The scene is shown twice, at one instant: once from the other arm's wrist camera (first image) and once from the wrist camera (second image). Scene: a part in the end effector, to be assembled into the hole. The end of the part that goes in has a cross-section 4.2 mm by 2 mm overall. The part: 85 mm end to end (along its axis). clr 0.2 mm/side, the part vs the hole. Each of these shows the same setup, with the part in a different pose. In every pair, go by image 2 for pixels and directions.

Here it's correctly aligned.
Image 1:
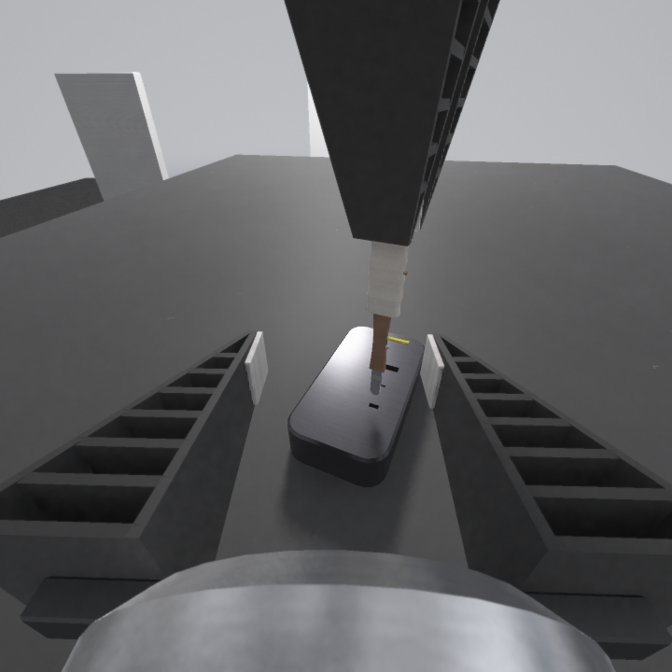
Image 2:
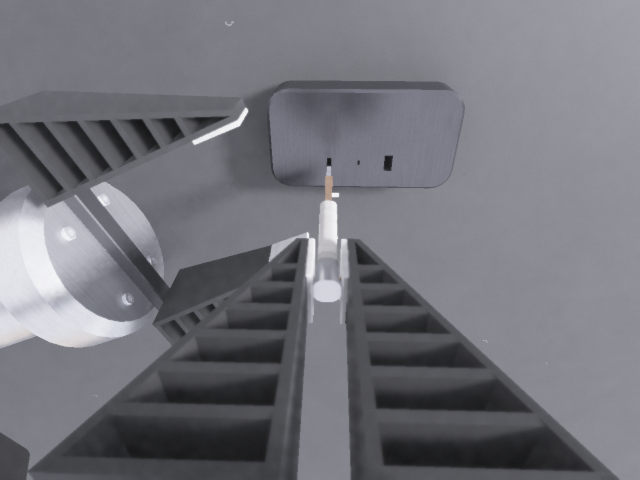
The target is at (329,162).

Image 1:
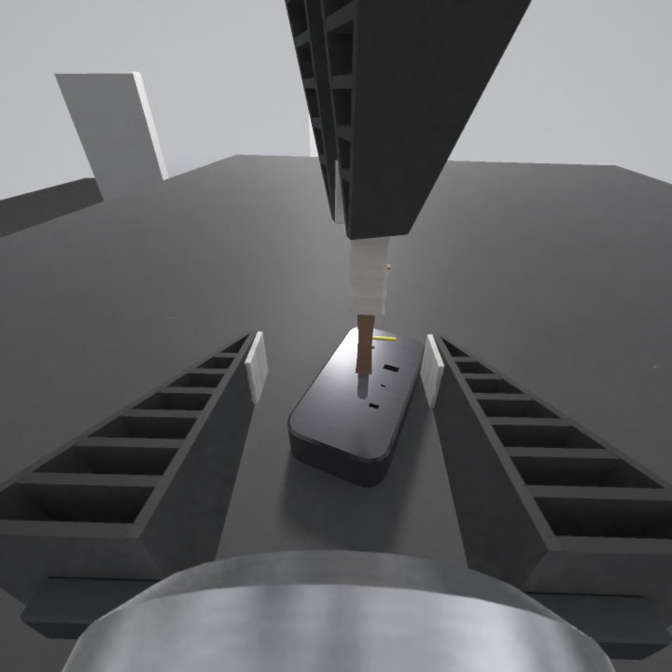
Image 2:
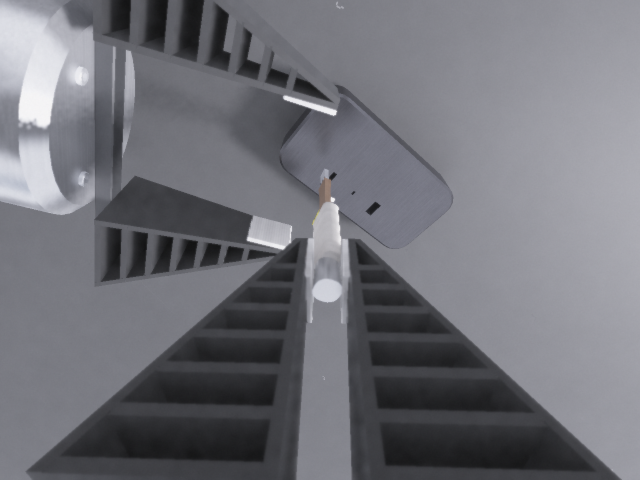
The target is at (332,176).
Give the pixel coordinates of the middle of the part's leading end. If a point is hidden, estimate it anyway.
(324,171)
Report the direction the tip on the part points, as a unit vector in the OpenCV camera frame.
[0.00, -0.54, 0.84]

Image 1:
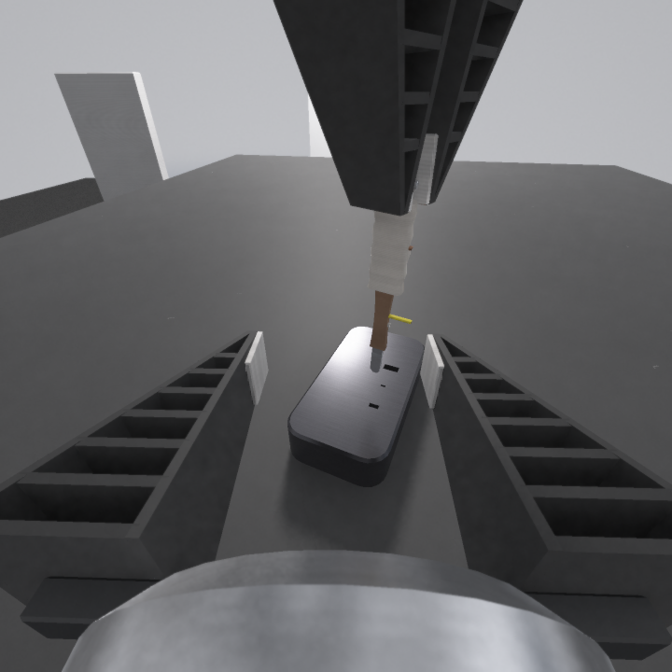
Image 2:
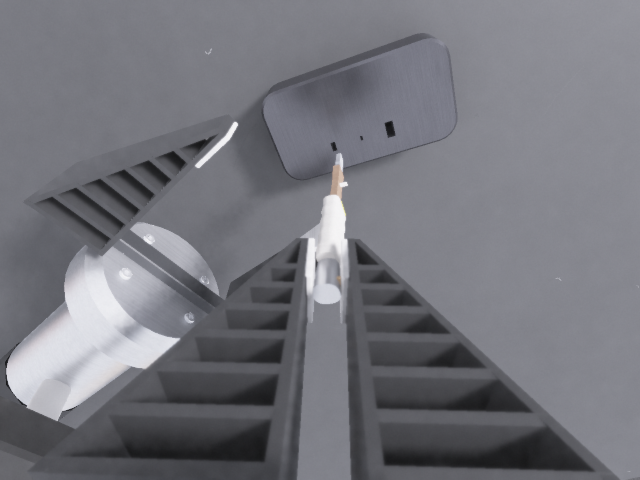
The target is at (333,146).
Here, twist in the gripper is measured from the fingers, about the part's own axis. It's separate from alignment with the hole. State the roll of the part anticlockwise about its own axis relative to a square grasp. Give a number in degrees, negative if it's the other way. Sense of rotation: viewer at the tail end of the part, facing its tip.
+16.9
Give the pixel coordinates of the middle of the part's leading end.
(340,155)
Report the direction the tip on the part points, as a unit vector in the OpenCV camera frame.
[0.09, -0.63, 0.77]

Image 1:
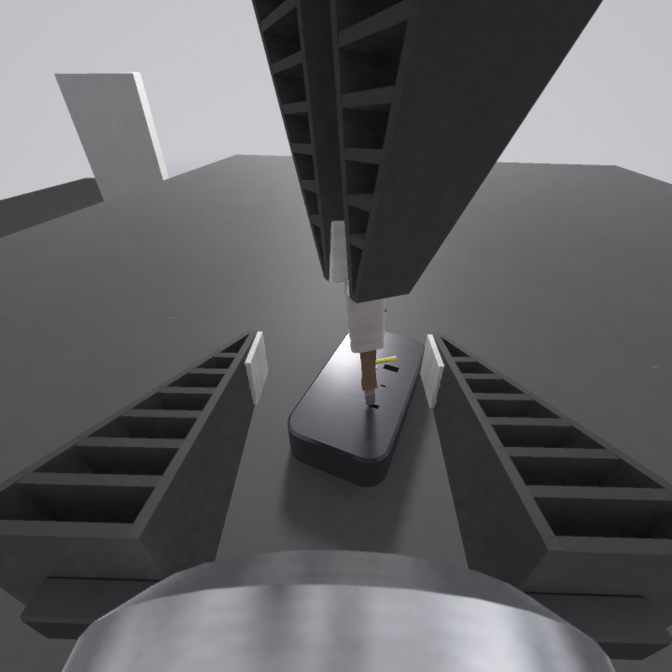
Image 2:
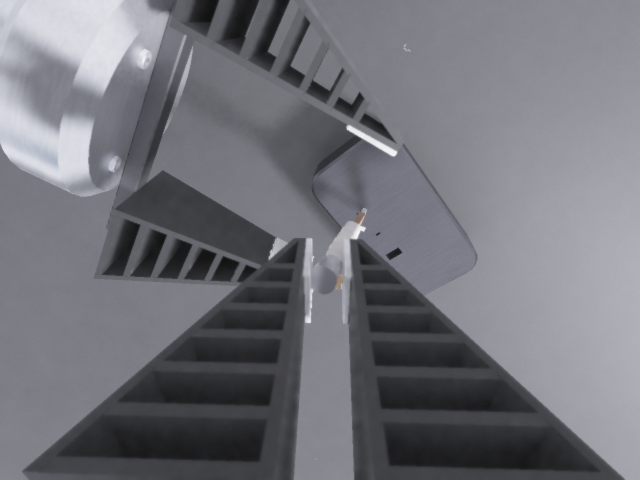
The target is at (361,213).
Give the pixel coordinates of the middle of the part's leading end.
(364,211)
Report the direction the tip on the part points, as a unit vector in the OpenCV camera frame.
[0.24, -0.29, 0.93]

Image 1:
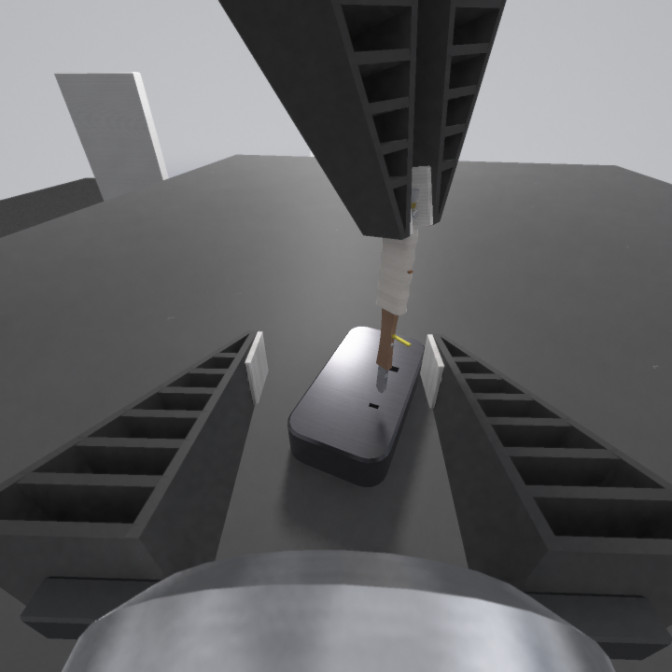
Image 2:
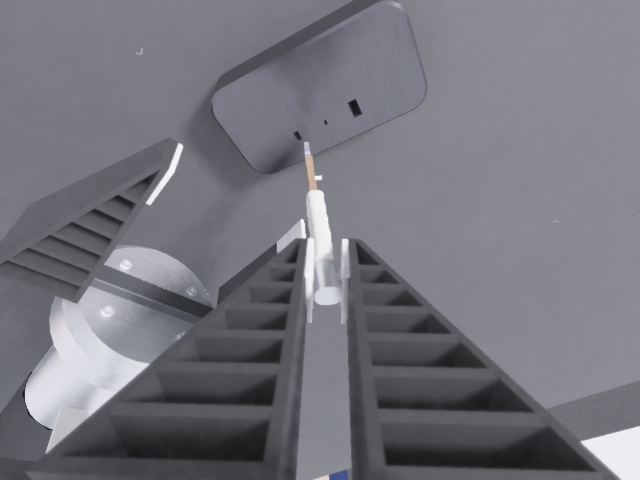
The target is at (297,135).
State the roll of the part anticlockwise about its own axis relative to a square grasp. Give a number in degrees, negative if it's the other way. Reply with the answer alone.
-0.4
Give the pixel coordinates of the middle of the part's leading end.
(305,144)
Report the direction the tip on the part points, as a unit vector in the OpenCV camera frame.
[-0.10, -0.69, 0.72]
